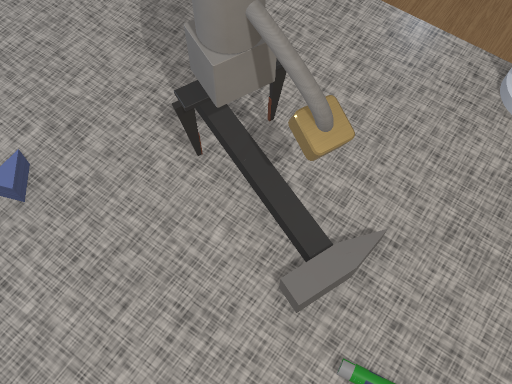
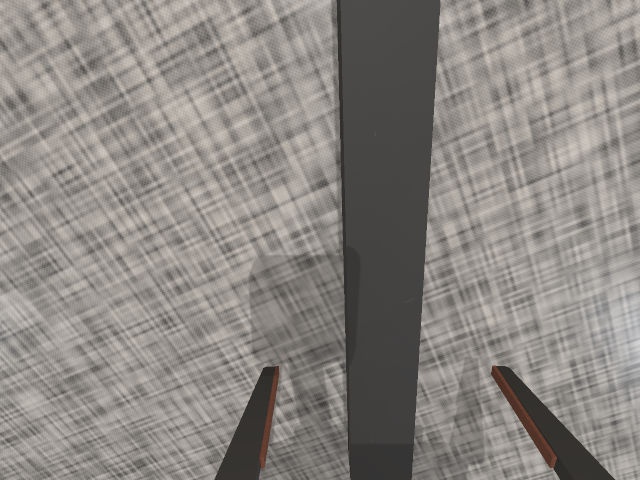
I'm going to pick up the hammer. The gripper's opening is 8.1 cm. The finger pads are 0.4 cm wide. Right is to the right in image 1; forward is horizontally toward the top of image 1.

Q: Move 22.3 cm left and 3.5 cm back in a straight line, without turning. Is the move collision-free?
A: No.
